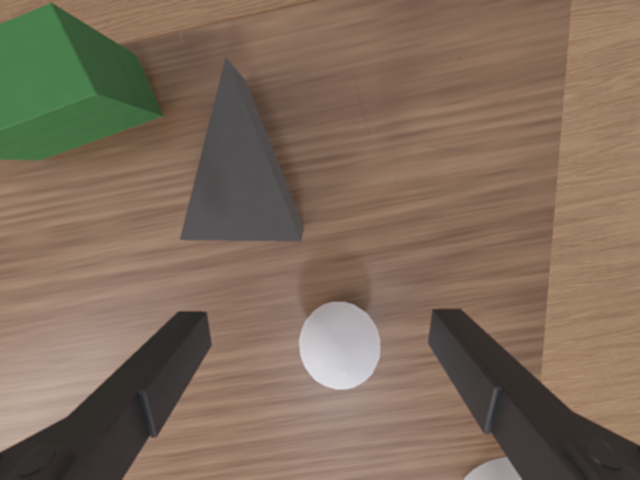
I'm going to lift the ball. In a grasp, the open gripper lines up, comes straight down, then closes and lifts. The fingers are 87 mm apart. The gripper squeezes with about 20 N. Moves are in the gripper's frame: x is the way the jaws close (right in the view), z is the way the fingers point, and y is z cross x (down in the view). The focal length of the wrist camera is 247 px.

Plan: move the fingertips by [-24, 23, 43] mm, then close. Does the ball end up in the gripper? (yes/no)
no

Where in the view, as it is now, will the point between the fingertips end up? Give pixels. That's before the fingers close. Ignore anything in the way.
[278, 316]

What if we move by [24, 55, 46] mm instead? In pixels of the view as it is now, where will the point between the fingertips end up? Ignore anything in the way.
[357, 355]

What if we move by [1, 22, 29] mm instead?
[321, 329]

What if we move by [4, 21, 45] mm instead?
[325, 310]

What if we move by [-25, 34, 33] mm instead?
[274, 343]

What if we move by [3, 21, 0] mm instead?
[328, 370]

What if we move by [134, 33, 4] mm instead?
[615, 382]

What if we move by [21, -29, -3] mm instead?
[379, 260]
